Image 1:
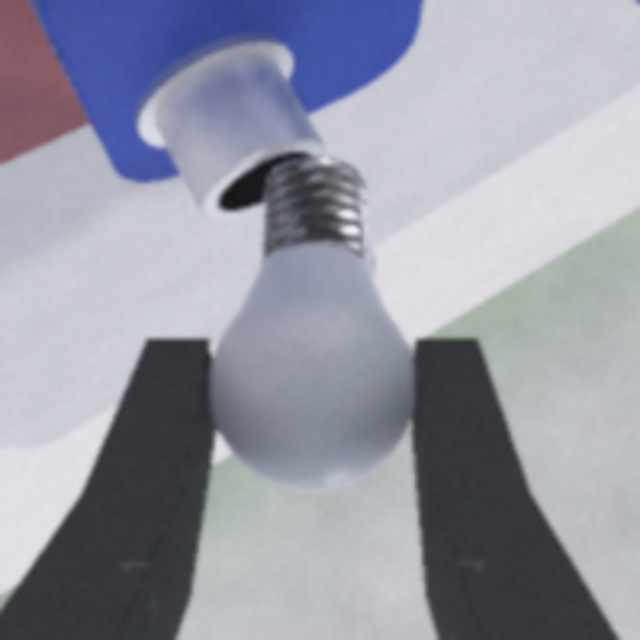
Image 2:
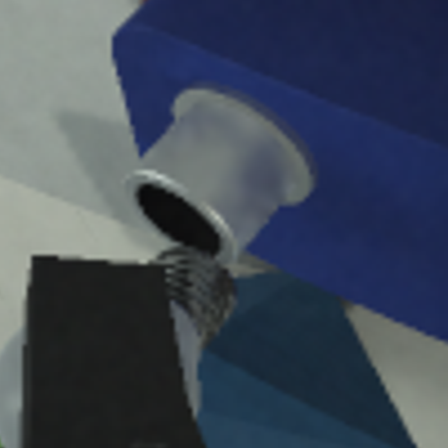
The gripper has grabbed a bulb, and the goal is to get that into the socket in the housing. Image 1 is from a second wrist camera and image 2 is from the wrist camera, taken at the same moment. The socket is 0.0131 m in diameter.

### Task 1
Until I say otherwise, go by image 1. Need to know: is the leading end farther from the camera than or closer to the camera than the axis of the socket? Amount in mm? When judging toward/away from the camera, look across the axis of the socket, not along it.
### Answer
Closer, 4.5 mm

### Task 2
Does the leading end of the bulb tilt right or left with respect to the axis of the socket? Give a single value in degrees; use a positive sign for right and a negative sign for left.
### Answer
25

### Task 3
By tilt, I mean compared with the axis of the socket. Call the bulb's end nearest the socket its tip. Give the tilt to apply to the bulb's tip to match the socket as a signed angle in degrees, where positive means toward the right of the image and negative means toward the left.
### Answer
-25°

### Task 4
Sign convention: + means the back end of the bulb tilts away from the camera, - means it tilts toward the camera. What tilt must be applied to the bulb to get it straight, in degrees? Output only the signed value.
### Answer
+19
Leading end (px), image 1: (315, 183)
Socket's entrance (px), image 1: (264, 182)
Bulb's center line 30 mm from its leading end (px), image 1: (312, 425)
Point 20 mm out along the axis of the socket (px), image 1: (343, 322)
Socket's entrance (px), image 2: (178, 220)
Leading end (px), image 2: (192, 285)
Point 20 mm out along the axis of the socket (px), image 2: (70, 336)
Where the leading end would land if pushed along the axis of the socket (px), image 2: (217, 256)
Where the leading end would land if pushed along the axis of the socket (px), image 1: (296, 149)

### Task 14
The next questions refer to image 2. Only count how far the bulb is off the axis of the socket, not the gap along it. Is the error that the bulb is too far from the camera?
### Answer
Yes

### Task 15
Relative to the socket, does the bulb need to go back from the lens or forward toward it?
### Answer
Forward toward the lens, 1.7 mm.
